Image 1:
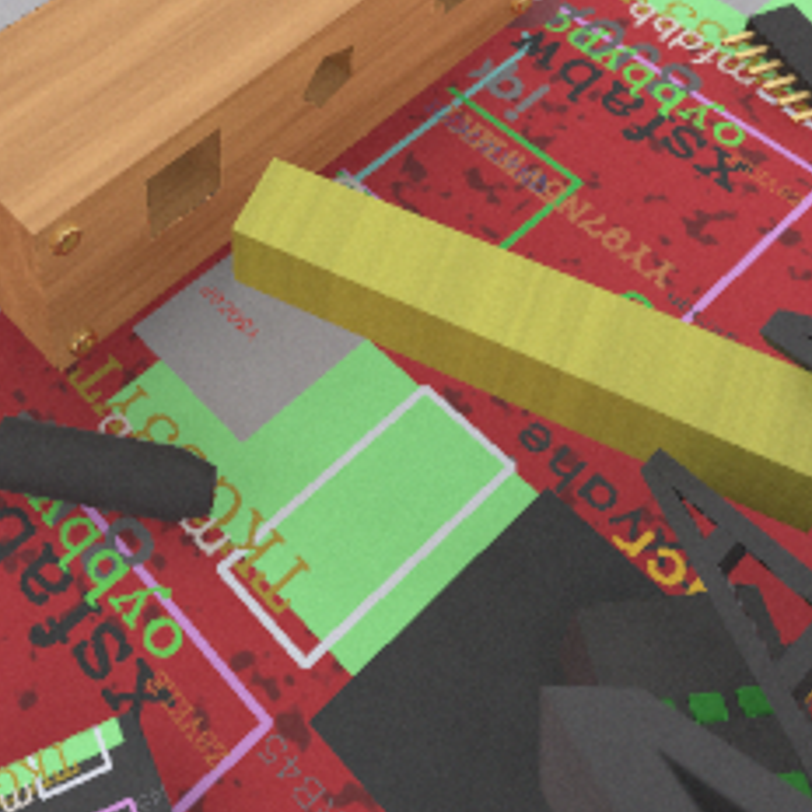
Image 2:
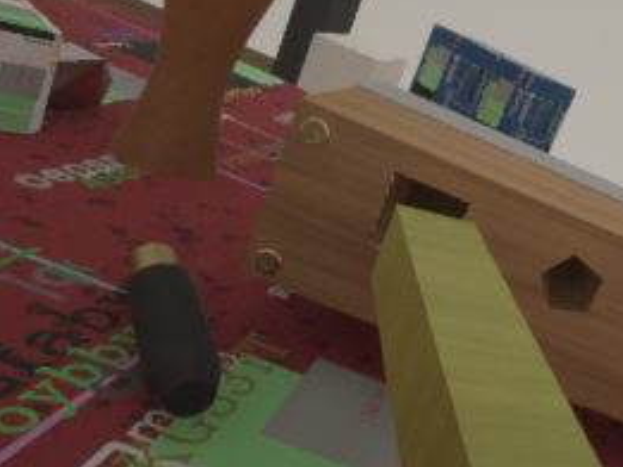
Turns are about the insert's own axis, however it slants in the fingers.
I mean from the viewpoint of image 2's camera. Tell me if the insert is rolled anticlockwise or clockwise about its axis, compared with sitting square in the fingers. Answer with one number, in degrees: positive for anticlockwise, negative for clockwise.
-24
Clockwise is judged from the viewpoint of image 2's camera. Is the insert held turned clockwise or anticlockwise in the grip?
clockwise
